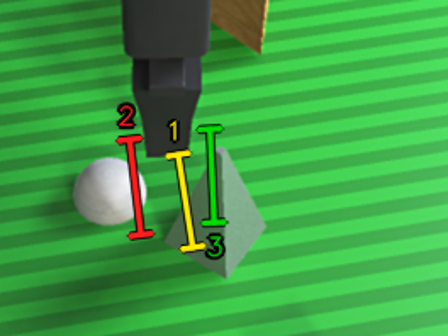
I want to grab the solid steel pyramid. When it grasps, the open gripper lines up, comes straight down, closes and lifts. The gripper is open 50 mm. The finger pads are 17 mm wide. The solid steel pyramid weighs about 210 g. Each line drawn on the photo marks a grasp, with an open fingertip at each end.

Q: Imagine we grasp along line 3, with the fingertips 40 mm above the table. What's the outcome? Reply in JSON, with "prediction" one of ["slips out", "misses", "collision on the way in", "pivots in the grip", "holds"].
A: {"prediction": "holds"}
